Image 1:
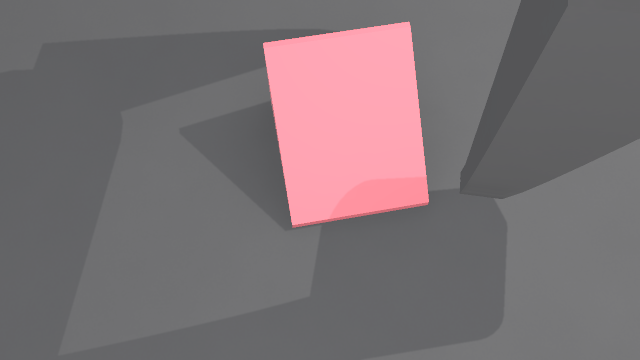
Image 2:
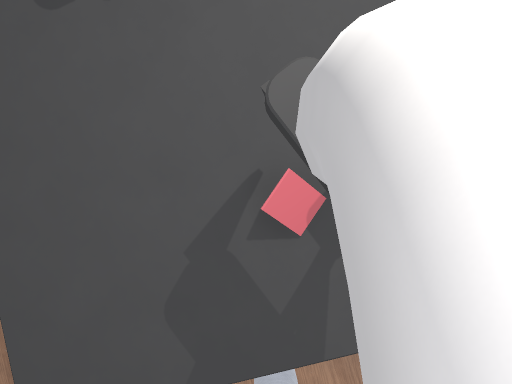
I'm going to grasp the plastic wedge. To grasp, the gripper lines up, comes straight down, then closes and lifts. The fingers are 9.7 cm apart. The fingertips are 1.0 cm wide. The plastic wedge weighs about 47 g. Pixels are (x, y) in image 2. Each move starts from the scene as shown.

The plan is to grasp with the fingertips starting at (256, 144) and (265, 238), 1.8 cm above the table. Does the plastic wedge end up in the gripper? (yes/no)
no

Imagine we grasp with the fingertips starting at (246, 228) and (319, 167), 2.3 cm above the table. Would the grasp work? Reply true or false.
true

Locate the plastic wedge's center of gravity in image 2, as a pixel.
(288, 199)
